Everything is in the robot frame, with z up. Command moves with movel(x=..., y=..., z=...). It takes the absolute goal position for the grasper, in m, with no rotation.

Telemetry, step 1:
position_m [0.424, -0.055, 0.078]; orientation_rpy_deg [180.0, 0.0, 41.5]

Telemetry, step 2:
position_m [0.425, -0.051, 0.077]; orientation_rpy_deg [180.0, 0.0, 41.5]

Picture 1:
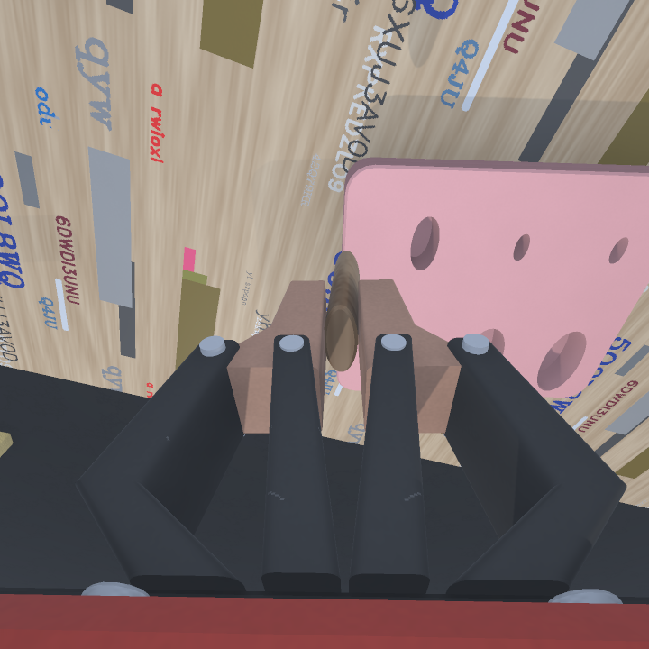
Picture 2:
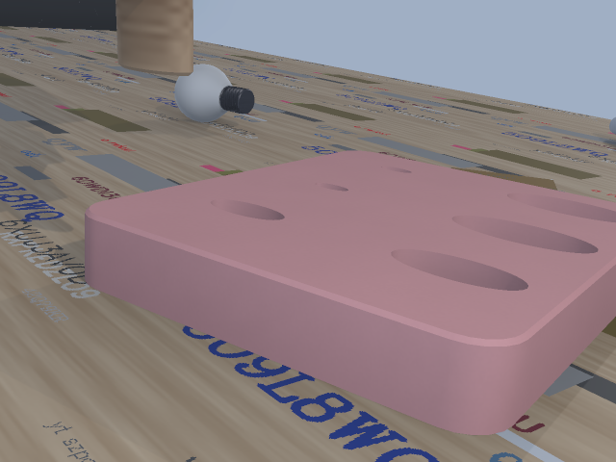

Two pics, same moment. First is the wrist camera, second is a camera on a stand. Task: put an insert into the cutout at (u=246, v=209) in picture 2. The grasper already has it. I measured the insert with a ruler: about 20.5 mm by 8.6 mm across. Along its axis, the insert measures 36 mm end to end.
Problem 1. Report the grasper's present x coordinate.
0.425

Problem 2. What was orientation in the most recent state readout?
[180.0, 0.0, 41.5]

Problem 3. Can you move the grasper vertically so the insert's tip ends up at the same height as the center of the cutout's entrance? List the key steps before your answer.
Now at [0.425, -0.051, 0.077]
Move by [0.000, 0.000, -0.037]
x: 0.425 + 0.000 = 0.425
y: -0.051 + 0.000 = -0.051
z: 0.077 - 0.037 = 0.040
Answer: movel(x=0.425, y=-0.051, z=0.040)

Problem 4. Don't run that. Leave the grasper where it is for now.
movel(x=0.425, y=-0.051, z=0.077)
